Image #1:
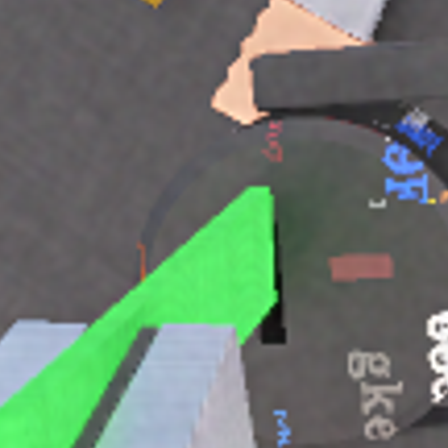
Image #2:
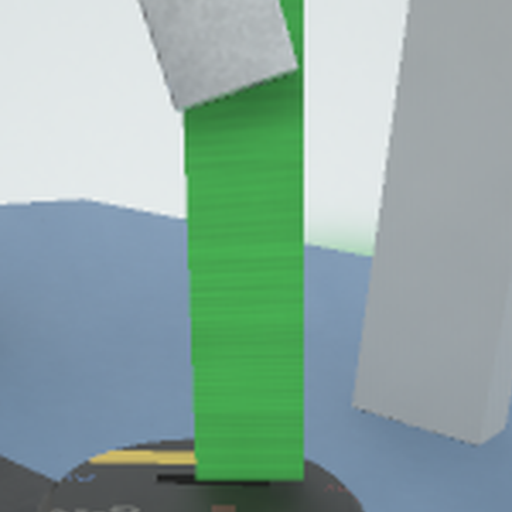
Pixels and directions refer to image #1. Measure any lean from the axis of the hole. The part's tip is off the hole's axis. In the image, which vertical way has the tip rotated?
Up
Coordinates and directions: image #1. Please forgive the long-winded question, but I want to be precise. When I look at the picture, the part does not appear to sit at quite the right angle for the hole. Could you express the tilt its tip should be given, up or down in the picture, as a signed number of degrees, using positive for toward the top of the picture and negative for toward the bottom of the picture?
-3°
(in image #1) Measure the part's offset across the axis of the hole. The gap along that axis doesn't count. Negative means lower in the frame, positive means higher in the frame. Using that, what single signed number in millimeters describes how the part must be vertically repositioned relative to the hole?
-5.6 mm
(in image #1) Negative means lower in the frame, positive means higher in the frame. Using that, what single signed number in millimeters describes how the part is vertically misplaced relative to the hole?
+5.6 mm
